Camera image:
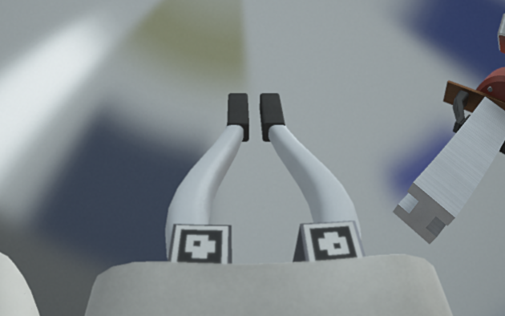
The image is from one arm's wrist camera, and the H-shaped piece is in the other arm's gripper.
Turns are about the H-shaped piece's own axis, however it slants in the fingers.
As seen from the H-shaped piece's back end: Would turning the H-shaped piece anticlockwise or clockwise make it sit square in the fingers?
Clockwise
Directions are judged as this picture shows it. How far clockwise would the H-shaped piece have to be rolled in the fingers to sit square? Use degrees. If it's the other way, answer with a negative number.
-15.7
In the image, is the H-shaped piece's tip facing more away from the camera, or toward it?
Toward
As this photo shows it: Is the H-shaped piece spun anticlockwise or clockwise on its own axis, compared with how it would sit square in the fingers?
Clockwise
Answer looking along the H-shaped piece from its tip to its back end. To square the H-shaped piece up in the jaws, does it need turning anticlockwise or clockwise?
Anticlockwise
